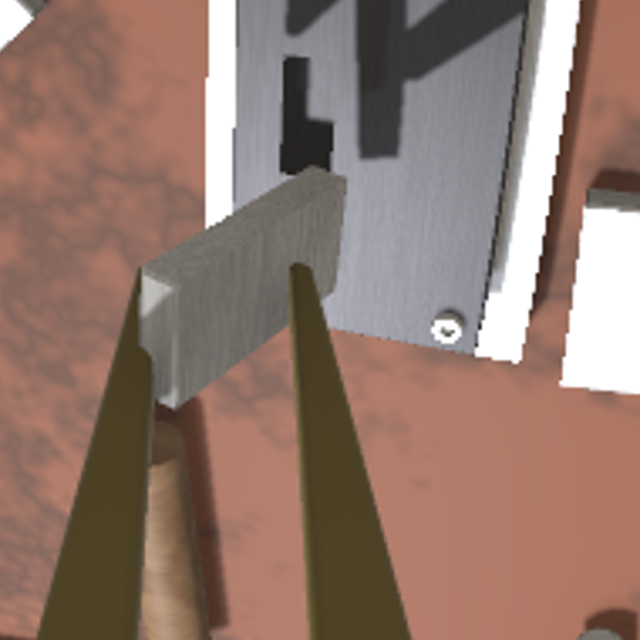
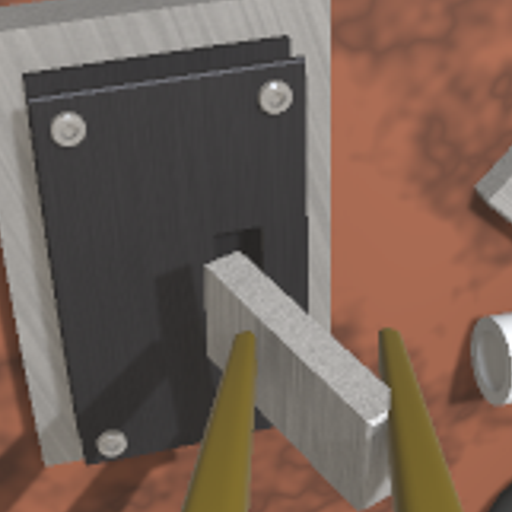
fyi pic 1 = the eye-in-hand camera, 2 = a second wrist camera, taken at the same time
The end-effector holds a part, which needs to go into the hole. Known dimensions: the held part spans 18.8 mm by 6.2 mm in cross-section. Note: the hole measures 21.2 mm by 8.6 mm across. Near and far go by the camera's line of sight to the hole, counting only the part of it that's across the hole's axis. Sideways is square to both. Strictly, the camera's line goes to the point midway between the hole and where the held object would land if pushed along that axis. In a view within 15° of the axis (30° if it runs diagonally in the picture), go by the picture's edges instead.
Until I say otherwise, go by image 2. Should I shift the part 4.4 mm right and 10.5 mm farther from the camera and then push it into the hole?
Not yet. Swing the part's tail end 16.2 degrees left and 10.8 degrees closer to the camera, pivoting on its tip. Then make that move, and guide it straight in.
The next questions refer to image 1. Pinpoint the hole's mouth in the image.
[307, 119]
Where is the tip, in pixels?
[326, 227]
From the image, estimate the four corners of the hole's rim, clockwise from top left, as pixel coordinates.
[284, 54], [338, 62], [330, 181], [279, 173]
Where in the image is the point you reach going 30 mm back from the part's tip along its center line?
[203, 309]
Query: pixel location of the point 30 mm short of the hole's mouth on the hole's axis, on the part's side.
[253, 217]
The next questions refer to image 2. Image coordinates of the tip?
[220, 302]
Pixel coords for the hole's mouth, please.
[240, 281]
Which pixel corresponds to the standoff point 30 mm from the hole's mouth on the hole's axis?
[293, 390]
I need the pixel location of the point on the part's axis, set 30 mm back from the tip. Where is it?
[339, 418]
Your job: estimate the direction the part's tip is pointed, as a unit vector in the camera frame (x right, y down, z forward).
[-0.59, -0.44, 0.68]
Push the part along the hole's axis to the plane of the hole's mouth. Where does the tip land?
[196, 247]
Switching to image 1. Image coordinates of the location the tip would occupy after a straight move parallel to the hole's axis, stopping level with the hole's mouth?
[349, 174]
